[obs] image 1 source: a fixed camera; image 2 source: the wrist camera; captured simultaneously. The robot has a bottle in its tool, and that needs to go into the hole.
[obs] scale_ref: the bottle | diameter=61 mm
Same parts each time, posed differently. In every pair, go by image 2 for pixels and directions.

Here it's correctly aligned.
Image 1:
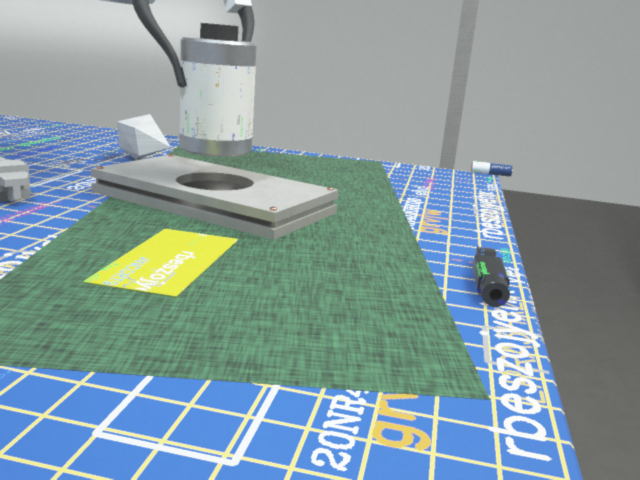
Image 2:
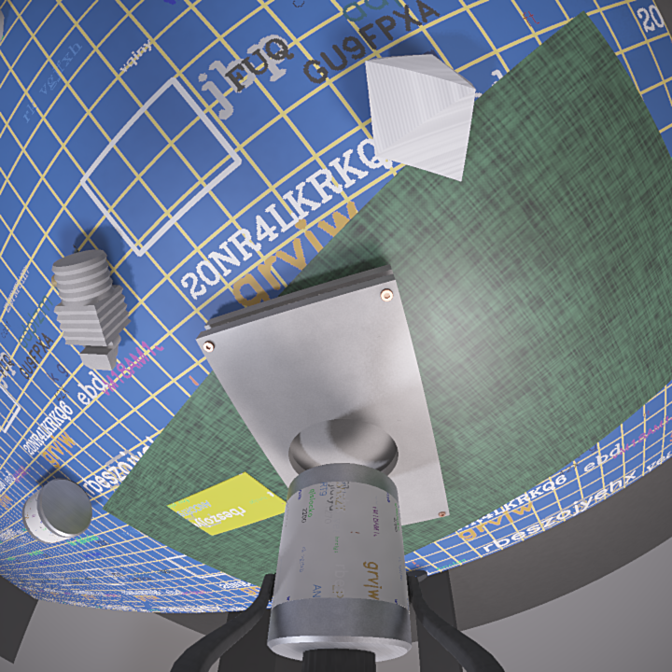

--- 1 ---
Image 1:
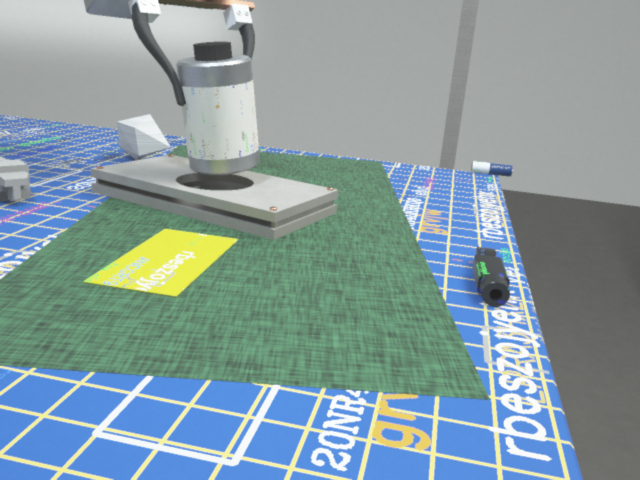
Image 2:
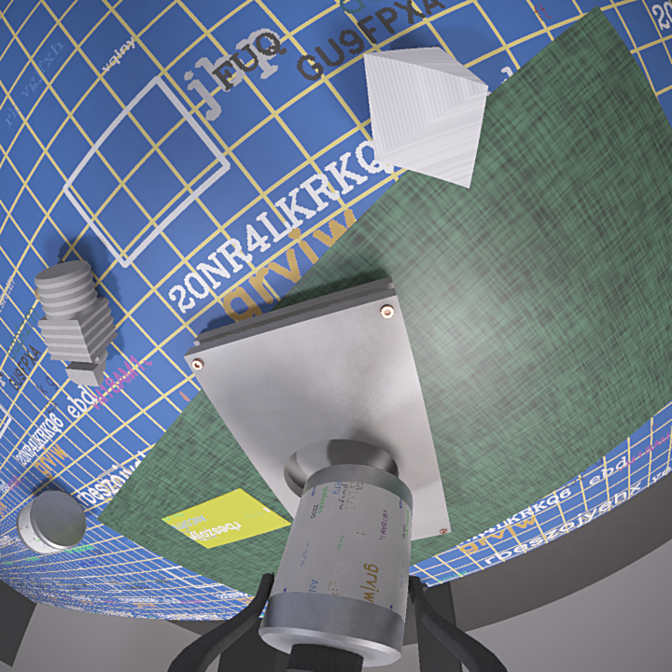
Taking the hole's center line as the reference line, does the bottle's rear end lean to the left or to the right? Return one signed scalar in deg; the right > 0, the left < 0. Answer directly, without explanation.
-9
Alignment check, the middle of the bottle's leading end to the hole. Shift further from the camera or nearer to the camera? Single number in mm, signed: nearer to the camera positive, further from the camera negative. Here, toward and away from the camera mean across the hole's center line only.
0.4
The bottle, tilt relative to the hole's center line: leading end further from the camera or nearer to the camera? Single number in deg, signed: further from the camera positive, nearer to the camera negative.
1
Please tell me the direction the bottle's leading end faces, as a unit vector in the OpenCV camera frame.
[0.18, -0.48, 0.86]

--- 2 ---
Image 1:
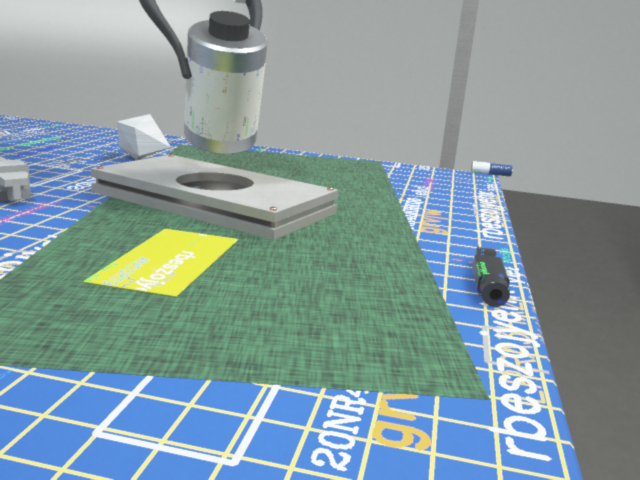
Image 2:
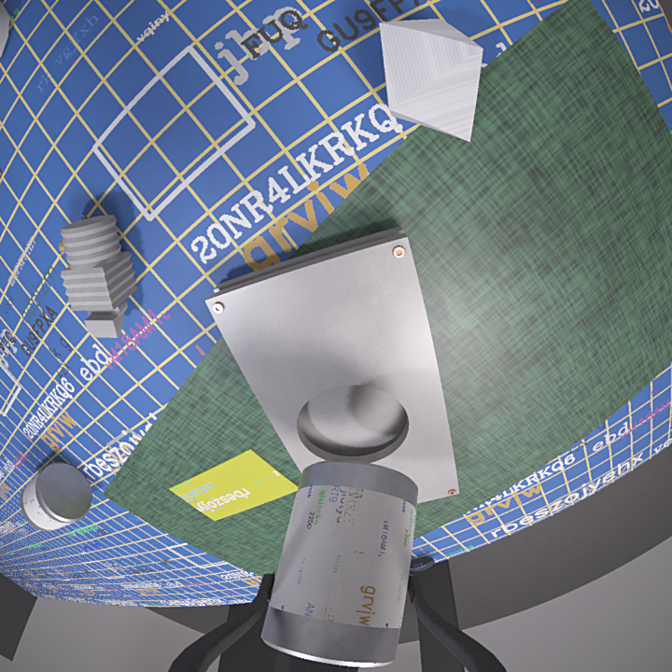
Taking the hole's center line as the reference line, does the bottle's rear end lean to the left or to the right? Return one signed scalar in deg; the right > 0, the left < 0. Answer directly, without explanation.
-10
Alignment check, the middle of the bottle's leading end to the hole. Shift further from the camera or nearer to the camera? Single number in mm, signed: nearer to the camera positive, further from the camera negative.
1.0
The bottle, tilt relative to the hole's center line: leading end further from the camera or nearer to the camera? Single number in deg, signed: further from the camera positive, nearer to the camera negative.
-18
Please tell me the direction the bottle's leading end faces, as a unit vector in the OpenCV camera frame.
[0.18, -0.74, 0.65]

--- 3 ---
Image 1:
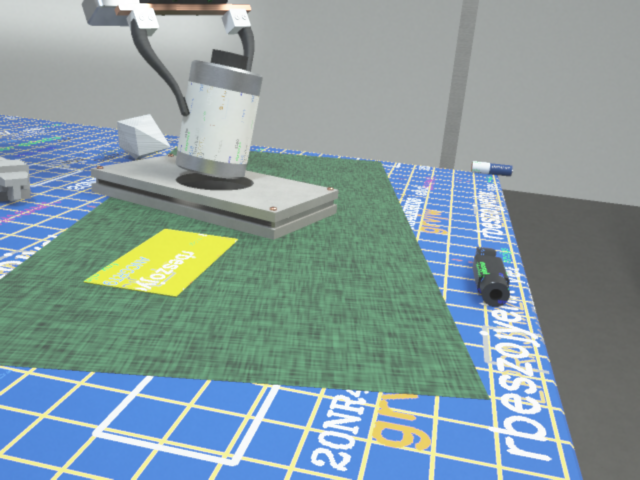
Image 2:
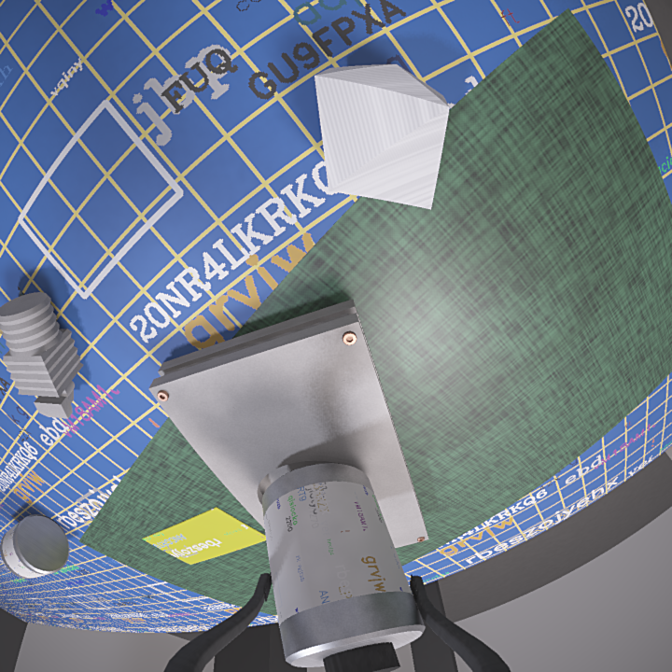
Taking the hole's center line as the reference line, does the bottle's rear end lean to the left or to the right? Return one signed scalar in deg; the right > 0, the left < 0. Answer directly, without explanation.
9
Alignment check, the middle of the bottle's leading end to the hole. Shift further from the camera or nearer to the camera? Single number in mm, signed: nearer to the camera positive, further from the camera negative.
-10.5
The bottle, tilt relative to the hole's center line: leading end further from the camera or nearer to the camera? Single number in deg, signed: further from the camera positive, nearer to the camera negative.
0
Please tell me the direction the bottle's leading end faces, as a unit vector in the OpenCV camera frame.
[-0.22, -0.50, 0.84]

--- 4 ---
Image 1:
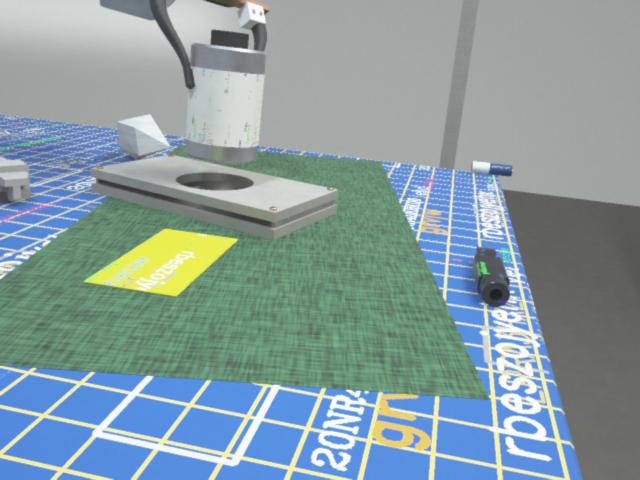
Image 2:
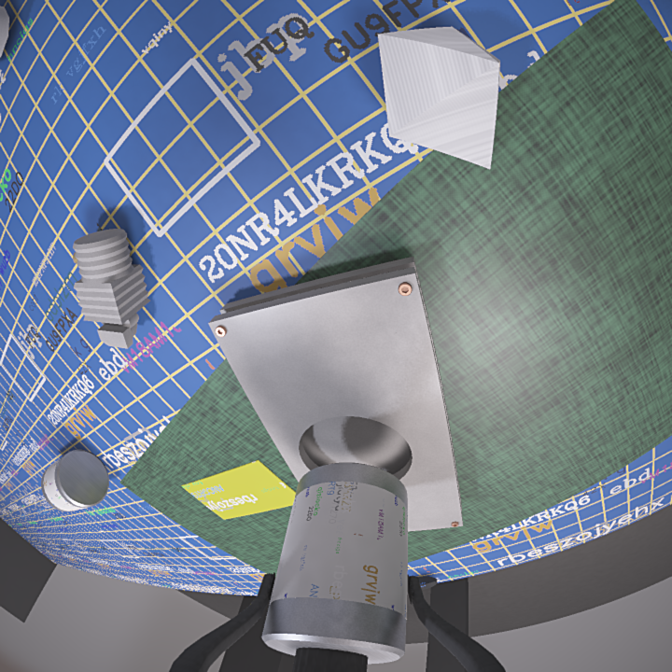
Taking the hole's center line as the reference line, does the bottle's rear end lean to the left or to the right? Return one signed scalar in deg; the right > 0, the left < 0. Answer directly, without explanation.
3
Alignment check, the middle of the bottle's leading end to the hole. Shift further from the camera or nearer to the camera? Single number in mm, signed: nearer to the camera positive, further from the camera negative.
5.5
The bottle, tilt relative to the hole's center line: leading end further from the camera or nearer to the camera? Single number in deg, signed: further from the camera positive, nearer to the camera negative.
0
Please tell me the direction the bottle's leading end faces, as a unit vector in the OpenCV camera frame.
[0.12, -0.52, 0.85]
